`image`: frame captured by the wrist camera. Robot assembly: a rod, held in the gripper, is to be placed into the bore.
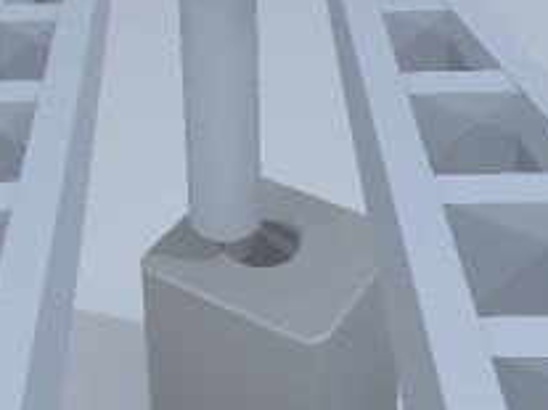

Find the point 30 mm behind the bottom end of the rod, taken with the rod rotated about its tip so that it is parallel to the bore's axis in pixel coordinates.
(218, 27)
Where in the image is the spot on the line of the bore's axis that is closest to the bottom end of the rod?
(260, 215)
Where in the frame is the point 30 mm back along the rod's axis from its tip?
(218, 27)
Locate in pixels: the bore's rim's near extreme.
(261, 263)
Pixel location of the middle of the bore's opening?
(260, 239)
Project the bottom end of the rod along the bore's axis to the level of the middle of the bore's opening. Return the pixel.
(225, 241)
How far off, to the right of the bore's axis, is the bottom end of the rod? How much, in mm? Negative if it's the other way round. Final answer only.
-4.8
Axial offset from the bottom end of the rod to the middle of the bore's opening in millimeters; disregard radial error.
4.0 mm
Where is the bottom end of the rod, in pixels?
(225, 218)
